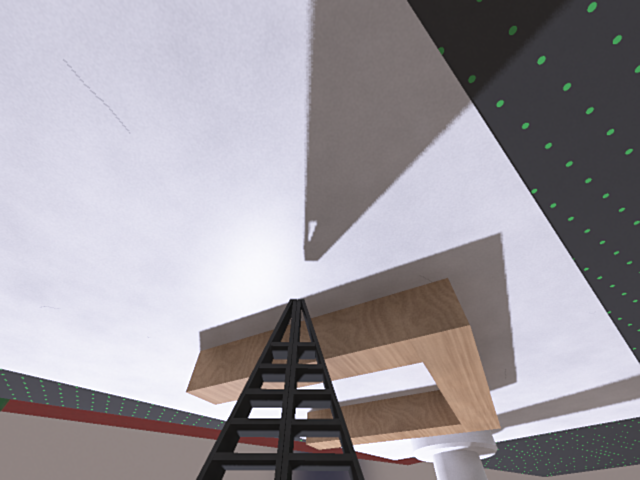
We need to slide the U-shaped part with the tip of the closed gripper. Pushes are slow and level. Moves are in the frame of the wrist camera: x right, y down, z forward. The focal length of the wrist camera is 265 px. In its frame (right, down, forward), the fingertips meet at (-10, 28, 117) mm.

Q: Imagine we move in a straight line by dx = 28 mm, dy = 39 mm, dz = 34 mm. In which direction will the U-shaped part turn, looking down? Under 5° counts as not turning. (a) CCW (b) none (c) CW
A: b

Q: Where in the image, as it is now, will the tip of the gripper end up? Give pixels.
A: (352, 358)

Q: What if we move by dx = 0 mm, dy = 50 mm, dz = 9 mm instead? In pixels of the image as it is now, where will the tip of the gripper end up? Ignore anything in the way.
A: (299, 404)

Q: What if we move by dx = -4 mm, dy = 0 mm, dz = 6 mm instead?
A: (291, 301)

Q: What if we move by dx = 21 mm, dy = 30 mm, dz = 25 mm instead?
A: (340, 348)

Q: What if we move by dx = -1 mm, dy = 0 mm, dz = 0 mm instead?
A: (295, 304)

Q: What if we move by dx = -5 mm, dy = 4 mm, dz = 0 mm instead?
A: (285, 312)

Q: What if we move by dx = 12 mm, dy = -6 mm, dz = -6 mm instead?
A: (324, 294)

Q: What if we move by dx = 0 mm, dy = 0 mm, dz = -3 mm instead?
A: (297, 305)
